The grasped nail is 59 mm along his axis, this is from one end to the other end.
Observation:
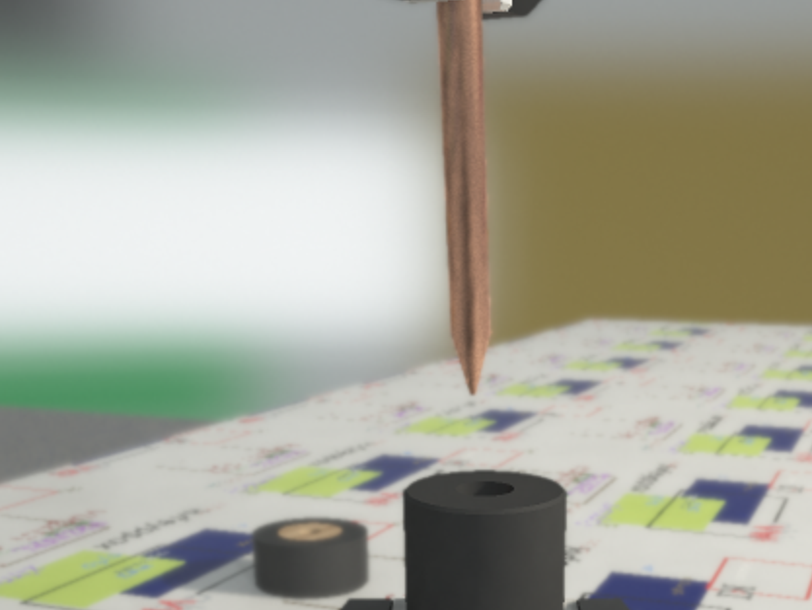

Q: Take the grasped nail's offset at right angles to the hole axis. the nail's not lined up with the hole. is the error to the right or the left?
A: to the left
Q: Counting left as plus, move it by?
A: -1.2 mm
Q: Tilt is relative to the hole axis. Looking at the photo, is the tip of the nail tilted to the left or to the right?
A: To the right.
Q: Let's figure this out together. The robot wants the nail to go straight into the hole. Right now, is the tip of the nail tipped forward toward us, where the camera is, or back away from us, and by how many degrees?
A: Back away from us, 3 degrees.
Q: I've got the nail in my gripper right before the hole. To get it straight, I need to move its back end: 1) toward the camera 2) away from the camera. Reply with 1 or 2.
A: 2
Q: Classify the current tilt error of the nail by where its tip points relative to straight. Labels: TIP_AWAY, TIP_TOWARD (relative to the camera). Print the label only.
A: TIP_AWAY
